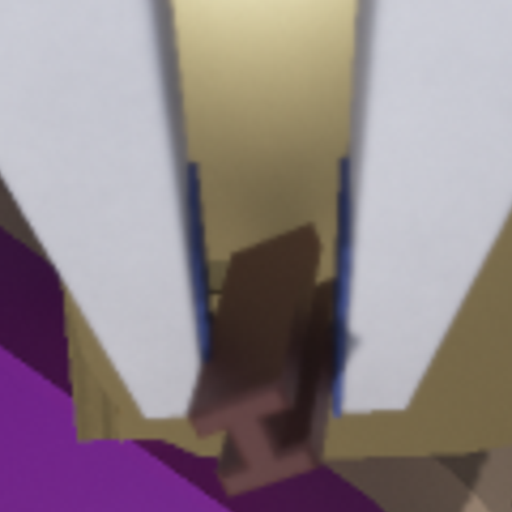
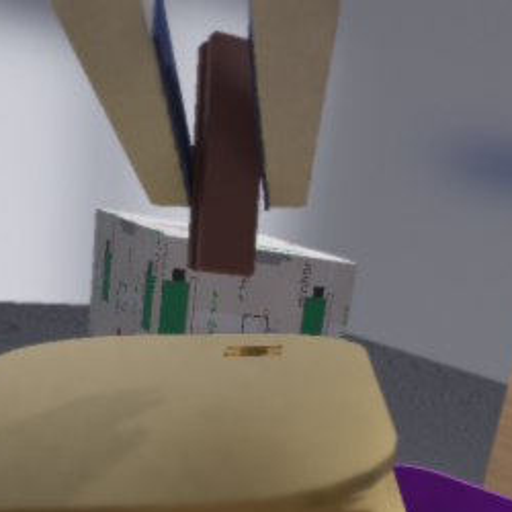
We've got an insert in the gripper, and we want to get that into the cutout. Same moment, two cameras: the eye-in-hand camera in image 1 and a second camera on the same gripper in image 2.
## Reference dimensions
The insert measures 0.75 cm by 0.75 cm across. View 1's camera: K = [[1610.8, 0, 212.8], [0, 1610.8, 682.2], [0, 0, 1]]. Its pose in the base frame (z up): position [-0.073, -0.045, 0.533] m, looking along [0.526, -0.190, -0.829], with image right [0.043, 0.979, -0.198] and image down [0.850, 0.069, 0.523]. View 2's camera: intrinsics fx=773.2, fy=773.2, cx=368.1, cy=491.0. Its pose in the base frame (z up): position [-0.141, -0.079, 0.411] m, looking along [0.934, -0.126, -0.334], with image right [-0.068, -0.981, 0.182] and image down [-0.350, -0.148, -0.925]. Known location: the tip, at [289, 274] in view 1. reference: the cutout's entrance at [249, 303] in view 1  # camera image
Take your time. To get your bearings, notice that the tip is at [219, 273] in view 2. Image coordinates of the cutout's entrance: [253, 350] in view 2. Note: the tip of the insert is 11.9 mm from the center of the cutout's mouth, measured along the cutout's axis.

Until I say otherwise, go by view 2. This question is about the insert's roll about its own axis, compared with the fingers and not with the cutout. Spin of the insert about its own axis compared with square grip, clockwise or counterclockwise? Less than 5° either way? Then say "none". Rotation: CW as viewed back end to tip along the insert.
Counterclockwise

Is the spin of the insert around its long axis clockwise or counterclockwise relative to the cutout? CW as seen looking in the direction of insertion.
Counterclockwise

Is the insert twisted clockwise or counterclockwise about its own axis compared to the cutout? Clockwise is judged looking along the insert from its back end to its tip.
Counterclockwise

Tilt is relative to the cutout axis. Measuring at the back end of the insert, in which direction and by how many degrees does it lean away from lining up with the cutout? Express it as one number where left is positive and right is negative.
-7°

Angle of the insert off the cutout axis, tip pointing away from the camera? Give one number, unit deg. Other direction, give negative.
-6

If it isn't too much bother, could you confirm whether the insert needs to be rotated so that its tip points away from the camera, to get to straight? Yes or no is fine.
Yes

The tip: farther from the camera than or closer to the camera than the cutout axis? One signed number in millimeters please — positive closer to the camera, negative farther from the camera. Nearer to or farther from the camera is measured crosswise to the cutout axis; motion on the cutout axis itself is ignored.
6

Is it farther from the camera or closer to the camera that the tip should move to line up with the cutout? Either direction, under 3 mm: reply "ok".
Farther
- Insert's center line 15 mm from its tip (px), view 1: [272, 354]
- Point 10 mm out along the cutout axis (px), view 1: [249, 340]
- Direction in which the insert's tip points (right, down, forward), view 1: [0.13, -0.62, 0.78]
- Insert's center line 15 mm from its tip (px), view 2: [226, 157]
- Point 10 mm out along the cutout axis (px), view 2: [250, 282]
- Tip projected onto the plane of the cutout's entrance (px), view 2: [225, 359]
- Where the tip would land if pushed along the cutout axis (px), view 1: [286, 234]
